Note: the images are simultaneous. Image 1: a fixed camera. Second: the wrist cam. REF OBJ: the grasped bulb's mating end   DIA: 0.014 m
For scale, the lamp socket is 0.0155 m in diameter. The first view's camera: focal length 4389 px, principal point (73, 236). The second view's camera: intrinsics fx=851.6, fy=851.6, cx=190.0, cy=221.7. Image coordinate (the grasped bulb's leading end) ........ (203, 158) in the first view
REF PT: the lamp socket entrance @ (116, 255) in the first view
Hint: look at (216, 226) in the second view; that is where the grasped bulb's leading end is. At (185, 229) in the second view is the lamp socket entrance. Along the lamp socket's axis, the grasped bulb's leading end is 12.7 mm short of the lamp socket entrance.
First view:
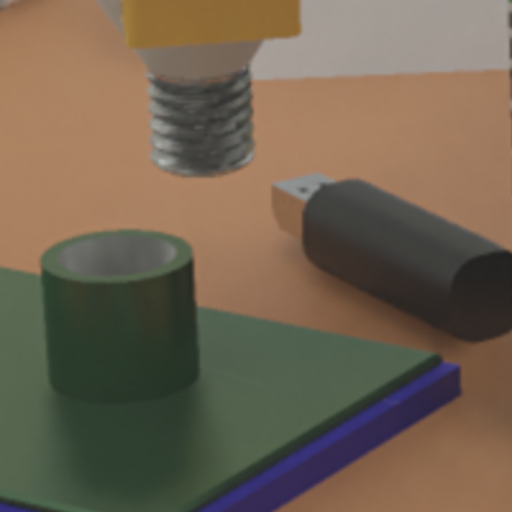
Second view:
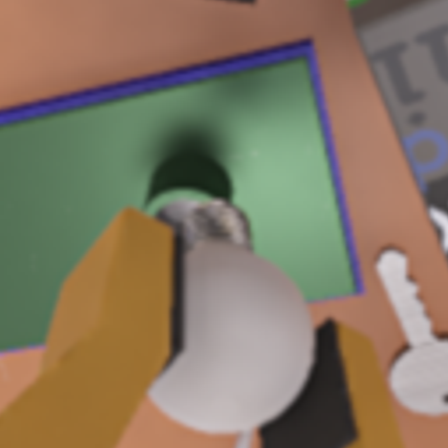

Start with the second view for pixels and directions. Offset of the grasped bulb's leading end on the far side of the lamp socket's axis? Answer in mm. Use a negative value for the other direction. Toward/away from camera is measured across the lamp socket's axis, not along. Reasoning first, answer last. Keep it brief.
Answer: The second view: leading end at (216, 226), lamp socket at (185, 229)
The first view: leading end at (203, 158), lamp socket at (116, 255)
Let g be the gap along the axis, d the offset away from the second view's camera, and s the offset to the right in the second view
s ≈ 6.5 mm
In the second view it looks -1.5 mm out along the axis: 0.56 g + 0.83 d - 0.03 s = -1.5
In the first view it looks 11.9 mm out along the axis: 0.94 g - 0.18 d - 0.29 s = 11.9
Solving: g = 12.7 mm, d = -10.2 mm
Answer: -10.2

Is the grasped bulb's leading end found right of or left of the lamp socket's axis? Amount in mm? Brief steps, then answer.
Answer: Leading end at (216, 226), lamp socket at (185, 229)
Gap along the axis ≈ 12.7 mm
Pushed straight in, it lands at (219, 194)
Its miss has a component of 29.8 px right
Scale that way ≈ 4.61 px/mm
Offset = 29.8 / 4.61 = 6.5 mm
Answer: 6.5 mm right

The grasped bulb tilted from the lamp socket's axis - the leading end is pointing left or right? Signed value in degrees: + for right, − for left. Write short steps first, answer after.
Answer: Leading end at (216, 226)
30 mm back along its center line: (221, 329)
If it were straight, that would be at (208, 323)
The difference has a component of 13.8 px right
At about 5.8 px/mm, that's 13.8 / 5.8 = 2.4 mm
Its rear end leans asin(2.4 / 30) = 5° that way, so its leading end points left
Answer: -5

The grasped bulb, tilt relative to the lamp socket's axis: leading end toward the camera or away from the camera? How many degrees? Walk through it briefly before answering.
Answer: Leading end at (216, 226)
30 mm back along its center line: (221, 329)
If it were straight, that would be at (208, 323)
The difference has a component of 5.4 px away from the camera
At about 4.45 px/mm, that's 5.4 / 4.45 = 1.2 mm
Its rear end leans asin(1.2 / 30) = 2° that way, so its leading end points toward the camera
Answer: 2° toward
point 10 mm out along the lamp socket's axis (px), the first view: (112, 183)
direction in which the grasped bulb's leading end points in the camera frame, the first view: [0.06, 0.91, 0.42]
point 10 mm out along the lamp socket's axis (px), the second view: (181, 256)
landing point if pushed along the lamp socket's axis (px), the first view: (208, 249)

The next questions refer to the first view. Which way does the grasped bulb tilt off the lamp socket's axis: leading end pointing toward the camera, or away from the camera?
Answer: away

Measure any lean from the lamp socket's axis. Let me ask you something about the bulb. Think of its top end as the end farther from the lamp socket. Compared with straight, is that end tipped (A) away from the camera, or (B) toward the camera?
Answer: B
